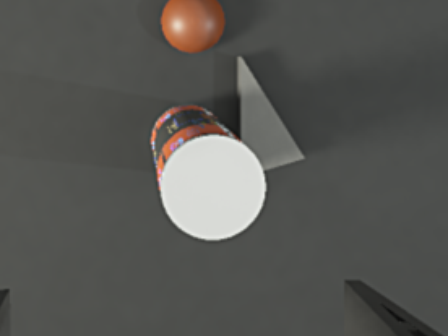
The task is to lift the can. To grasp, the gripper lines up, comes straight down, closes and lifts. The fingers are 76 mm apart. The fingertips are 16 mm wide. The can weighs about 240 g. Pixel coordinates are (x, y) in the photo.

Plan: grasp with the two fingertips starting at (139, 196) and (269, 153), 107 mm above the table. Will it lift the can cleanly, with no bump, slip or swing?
Yes.
